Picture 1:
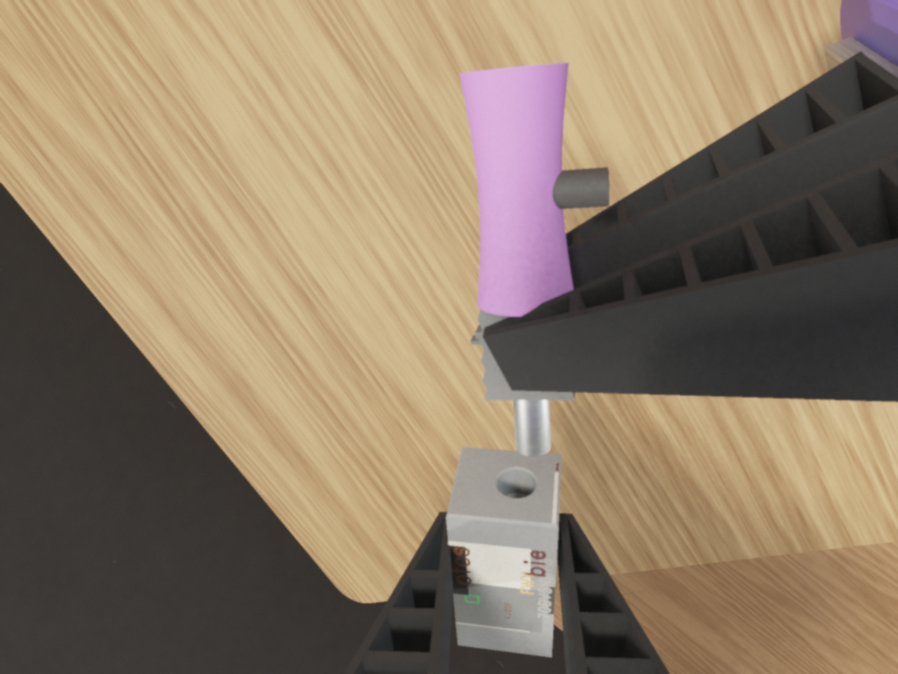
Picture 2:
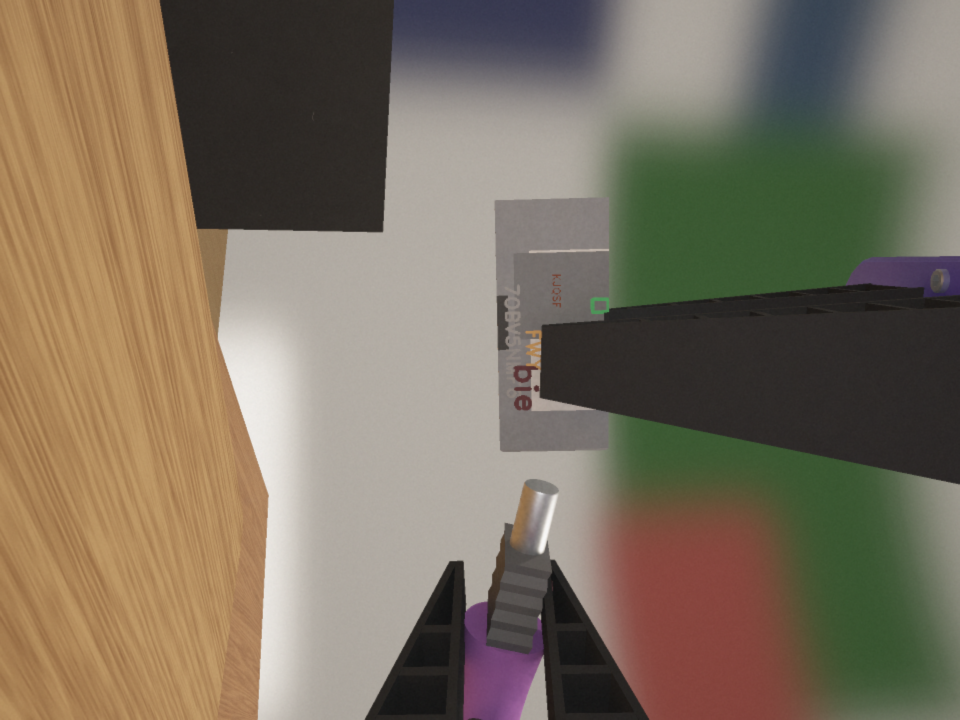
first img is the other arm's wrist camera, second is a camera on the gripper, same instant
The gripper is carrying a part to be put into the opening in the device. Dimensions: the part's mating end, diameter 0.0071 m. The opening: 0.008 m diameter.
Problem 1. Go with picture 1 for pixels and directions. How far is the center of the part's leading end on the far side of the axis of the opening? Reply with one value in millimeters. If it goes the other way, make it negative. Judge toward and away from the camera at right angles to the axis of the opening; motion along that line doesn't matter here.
+1.5
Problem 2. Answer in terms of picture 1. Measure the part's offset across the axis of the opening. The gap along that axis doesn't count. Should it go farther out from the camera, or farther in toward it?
Farther in toward the camera, 1.5 mm.
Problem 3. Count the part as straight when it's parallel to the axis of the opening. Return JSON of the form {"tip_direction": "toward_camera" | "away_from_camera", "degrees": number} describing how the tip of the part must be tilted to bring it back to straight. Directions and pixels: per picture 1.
{"tip_direction": "away_from_camera", "degrees": 14}
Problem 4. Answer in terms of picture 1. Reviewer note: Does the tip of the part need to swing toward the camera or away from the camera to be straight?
The tip needs to swing 14° away from the camera.
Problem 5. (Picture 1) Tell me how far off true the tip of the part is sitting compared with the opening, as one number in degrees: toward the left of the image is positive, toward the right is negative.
-3°
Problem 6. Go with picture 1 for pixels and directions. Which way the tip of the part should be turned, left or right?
It should be turned to the left.
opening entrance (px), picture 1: (516,482)
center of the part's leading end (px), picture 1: (533,448)
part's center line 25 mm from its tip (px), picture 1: (527,331)
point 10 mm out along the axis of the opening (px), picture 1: (516,446)
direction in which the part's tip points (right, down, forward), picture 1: [0.09, 0.93, 0.35]
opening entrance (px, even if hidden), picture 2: (548,439)
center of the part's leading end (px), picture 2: (541,486)
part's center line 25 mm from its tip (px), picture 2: (513,600)
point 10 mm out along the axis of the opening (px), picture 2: (549,488)
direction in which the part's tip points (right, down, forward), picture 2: [0.21, -0.95, -0.21]
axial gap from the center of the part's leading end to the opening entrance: 8.4 mm
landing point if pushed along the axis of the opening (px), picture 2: (541,444)
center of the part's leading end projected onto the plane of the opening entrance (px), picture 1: (533,477)
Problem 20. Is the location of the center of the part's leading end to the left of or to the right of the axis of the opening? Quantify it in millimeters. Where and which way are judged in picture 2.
1.5 mm left
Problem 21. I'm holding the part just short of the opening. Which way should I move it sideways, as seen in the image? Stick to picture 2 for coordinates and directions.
Right.
